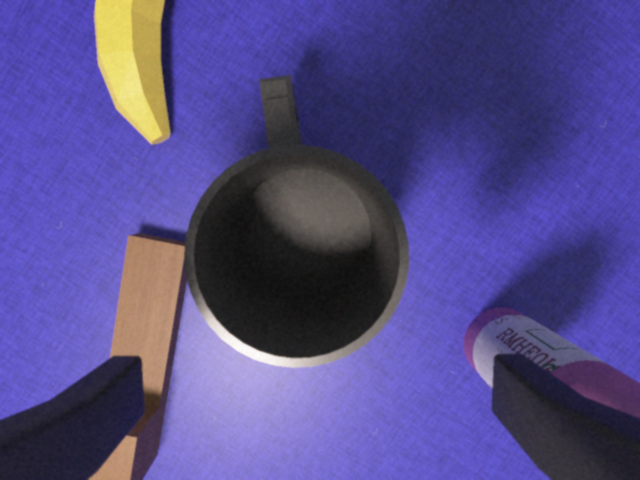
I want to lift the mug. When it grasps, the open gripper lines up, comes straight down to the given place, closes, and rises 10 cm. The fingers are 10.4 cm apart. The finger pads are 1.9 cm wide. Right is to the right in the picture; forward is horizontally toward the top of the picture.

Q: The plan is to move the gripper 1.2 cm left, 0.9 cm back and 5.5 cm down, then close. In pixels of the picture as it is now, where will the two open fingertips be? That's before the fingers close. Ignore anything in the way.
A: (169, 346) and (409, 345)

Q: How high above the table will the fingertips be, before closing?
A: 6.2 cm

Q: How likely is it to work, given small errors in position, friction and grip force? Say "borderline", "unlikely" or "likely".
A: unlikely
